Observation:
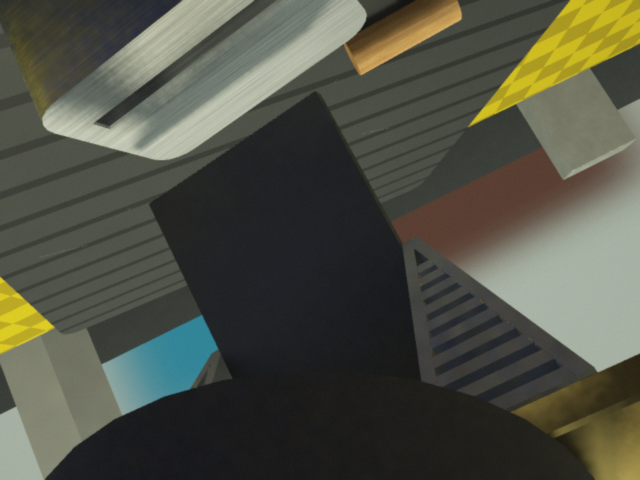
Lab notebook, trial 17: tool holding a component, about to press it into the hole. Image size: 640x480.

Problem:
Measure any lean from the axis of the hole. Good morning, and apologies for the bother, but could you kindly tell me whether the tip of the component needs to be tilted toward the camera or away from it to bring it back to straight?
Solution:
Away
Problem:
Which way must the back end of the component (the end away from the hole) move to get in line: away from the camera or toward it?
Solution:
Toward it
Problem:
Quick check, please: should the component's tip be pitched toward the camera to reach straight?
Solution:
No
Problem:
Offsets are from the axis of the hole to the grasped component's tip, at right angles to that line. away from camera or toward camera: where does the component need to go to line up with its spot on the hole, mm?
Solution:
toward camera, 20.2 mm
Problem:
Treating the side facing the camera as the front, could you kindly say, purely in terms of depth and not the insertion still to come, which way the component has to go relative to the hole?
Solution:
Toward the front
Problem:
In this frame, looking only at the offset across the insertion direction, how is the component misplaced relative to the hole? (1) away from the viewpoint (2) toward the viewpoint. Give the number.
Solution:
1
